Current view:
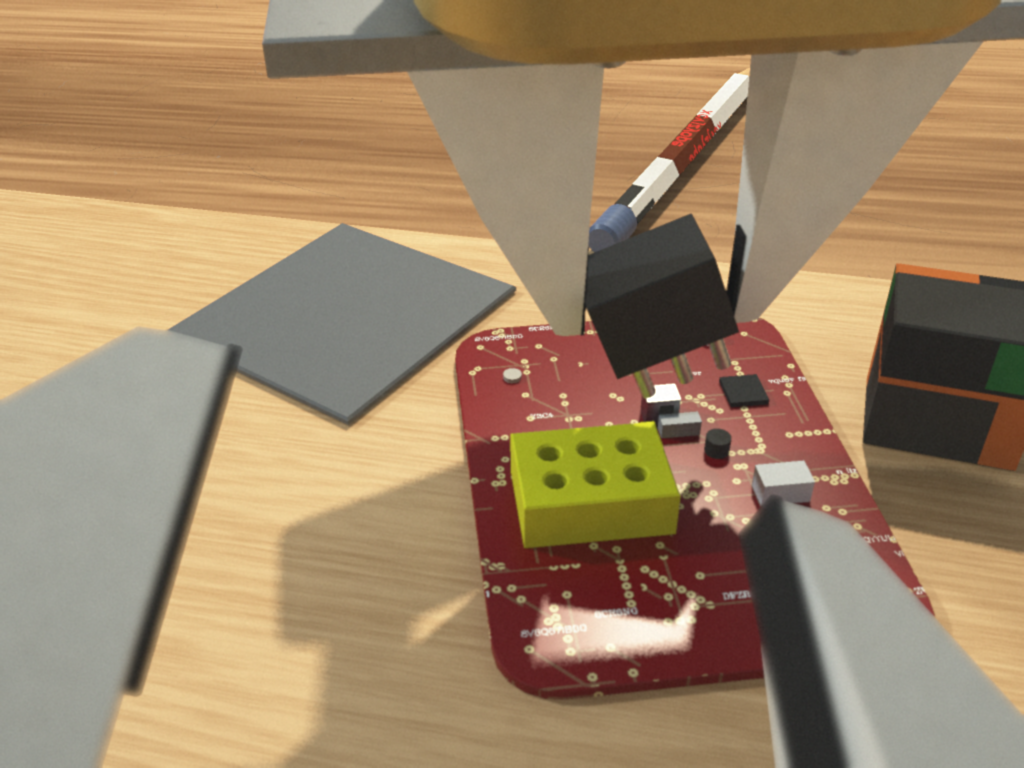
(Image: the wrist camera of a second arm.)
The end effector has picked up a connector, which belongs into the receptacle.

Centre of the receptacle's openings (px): (592, 462)
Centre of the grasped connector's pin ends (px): (681, 366)
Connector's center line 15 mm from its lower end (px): (660, 312)
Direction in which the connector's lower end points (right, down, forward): [0.37, 0.70, 0.61]
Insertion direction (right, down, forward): [0.01, 0.79, 0.62]
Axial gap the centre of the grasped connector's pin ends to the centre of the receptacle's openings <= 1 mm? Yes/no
No
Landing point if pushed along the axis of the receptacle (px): (676, 405)
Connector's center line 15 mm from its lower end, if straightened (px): (688, 305)
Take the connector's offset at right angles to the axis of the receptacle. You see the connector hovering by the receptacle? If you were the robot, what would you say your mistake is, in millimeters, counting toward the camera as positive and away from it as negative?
-20 mm
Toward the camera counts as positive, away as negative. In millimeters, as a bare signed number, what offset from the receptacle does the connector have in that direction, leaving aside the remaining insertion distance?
-20
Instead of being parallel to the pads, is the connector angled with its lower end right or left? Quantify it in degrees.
21.5 deg right
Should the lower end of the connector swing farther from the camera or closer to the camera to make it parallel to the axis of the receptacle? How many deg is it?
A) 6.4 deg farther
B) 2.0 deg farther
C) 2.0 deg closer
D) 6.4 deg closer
D
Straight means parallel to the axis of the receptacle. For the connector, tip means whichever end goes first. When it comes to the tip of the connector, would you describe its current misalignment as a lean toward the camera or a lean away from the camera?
Away
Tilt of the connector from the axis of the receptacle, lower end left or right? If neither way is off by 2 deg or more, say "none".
Right
